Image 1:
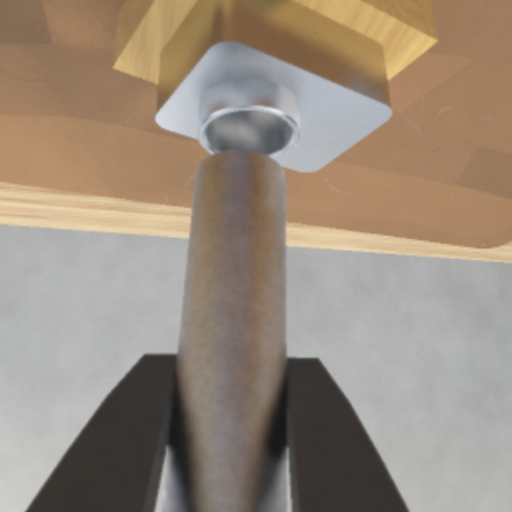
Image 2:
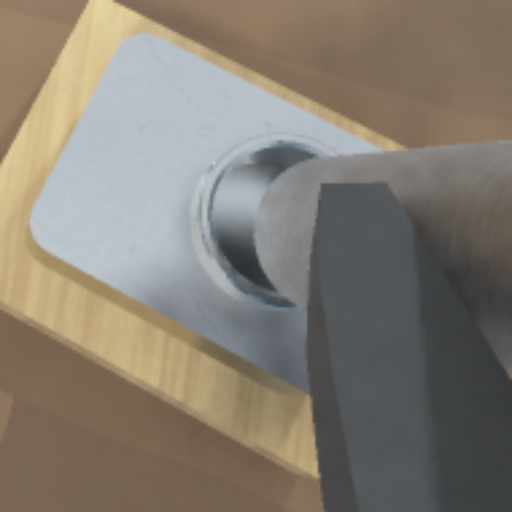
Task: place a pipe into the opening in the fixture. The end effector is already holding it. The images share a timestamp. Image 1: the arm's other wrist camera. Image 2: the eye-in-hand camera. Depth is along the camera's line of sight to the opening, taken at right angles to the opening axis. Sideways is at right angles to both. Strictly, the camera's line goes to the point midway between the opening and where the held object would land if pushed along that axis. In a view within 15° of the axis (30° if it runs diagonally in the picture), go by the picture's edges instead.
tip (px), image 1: [240, 178]
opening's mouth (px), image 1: [249, 137]
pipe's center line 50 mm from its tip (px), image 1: [230, 394]
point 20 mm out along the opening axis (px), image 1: [249, 210]
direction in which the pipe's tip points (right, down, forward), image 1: [0.01, -0.83, 0.56]
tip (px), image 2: [332, 235]
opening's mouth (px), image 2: [287, 218]
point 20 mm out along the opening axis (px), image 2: [325, 198]
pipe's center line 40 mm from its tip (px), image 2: [466, 248]
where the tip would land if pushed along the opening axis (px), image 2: [305, 246]
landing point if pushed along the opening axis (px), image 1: [240, 128]

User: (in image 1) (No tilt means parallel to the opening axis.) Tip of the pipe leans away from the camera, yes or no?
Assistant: Yes

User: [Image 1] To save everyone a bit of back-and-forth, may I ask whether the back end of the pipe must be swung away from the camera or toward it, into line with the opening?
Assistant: Away

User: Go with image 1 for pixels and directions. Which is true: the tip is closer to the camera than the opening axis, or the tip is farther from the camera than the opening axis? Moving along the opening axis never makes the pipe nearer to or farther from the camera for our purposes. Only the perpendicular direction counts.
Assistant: closer

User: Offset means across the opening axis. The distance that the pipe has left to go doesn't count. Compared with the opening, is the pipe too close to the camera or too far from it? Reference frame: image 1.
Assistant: Too close

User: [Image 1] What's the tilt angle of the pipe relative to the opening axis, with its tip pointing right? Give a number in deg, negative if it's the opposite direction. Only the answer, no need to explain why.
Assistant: 2

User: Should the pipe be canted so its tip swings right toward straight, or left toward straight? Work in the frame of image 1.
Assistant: Left
